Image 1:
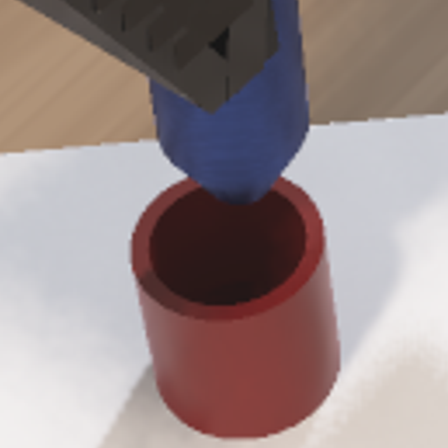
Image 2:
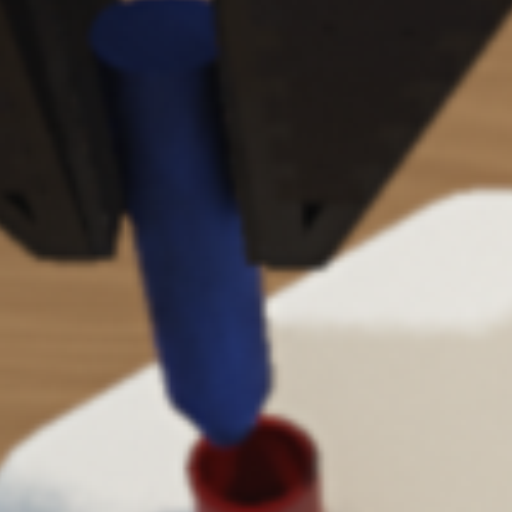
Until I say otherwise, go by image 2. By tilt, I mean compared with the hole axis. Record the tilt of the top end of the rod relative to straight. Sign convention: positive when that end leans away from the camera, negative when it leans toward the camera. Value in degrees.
2°
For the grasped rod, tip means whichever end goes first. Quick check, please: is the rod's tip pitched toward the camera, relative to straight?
Yes
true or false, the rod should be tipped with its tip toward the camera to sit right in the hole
false
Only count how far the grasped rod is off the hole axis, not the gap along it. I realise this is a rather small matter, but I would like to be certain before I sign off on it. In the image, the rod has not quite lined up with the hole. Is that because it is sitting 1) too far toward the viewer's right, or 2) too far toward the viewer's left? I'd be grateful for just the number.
2
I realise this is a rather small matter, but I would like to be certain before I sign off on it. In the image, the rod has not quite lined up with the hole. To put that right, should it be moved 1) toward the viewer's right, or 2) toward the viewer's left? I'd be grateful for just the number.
1
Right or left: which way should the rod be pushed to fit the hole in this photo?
It should be pushed to the right.
